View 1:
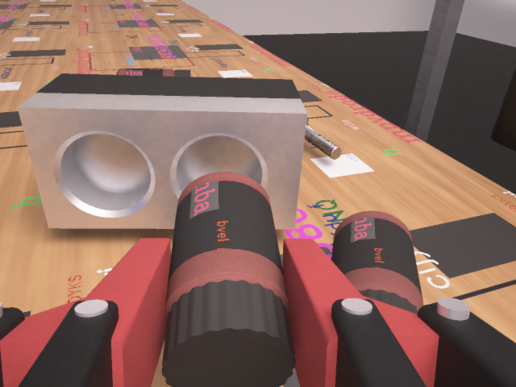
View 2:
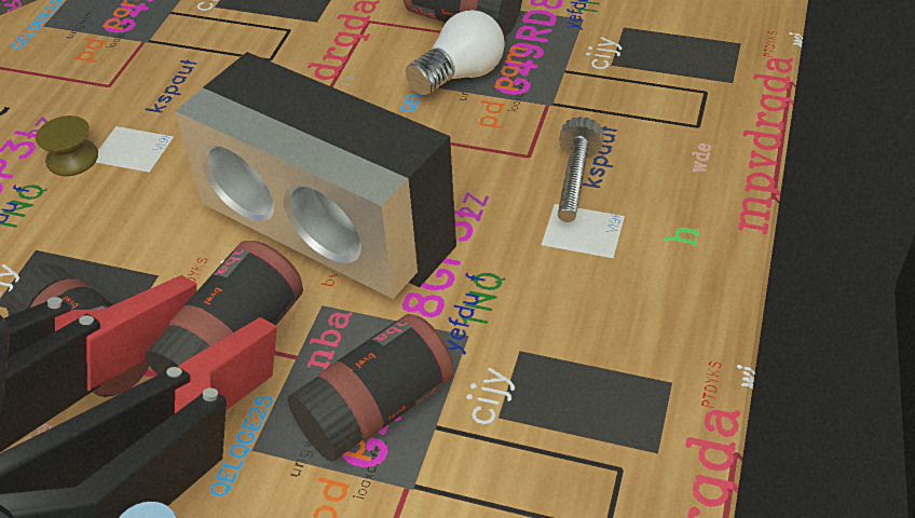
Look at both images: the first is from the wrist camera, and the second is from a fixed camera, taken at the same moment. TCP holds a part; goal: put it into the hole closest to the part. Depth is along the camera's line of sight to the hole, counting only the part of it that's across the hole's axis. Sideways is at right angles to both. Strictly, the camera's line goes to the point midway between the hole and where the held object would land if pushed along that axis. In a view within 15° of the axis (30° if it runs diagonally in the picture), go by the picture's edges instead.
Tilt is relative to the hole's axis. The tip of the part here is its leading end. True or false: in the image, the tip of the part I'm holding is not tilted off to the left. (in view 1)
False
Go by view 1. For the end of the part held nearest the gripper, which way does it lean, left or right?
right
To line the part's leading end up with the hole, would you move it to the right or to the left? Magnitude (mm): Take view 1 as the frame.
left, 2.0 mm
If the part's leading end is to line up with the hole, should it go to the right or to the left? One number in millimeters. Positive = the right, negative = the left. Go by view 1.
-2.0
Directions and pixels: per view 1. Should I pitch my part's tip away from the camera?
Yes.
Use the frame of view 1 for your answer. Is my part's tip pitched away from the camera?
No.
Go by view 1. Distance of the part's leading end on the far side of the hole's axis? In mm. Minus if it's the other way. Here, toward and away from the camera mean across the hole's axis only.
-6.3
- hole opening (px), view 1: (219, 178)
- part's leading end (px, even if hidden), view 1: (224, 206)
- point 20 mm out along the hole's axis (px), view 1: (217, 206)
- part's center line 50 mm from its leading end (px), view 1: (228, 348)
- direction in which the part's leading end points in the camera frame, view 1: [-0.08, -0.57, 0.82]
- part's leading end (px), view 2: (273, 265)
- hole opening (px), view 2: (321, 225)
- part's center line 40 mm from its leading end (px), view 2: (204, 346)
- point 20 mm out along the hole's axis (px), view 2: (288, 257)
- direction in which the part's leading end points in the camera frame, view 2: [0.52, -0.70, 0.49]
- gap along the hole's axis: 29.8 mm
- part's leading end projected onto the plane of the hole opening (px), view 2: (324, 215)
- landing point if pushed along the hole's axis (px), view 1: (225, 163)
